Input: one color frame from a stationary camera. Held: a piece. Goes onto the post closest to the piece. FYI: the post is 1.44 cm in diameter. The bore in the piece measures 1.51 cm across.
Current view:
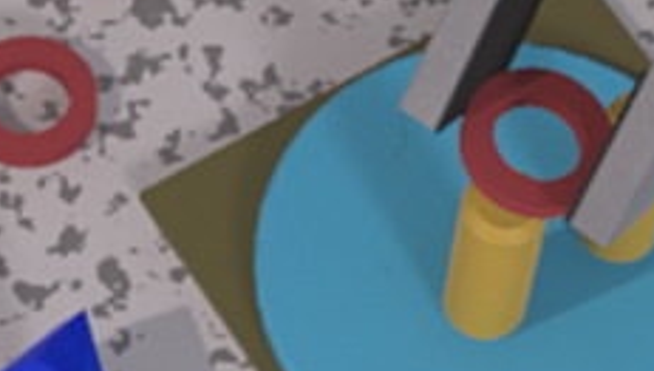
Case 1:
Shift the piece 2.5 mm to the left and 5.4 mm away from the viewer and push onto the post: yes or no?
No. That move goes the wrong way. Swing the piece's back end 8 degrees to the left, pivoting on its bottom. Shift the piece 2.5 mm to the left and 5.4 mm toward the viewer. Then push it straight on.
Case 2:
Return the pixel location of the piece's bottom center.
(533, 148)
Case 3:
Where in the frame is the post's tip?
(506, 200)
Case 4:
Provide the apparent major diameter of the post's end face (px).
63 px
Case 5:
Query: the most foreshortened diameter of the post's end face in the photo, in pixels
56 px
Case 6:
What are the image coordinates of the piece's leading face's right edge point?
(607, 169)
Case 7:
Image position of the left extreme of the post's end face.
(475, 194)
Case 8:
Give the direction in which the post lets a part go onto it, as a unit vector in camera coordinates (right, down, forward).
[-0.04, 0.46, 0.89]
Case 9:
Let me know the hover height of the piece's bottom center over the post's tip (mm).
9.7 mm
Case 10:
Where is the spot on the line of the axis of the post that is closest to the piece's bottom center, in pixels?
(512, 173)
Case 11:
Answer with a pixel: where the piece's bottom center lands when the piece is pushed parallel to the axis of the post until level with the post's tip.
(527, 175)
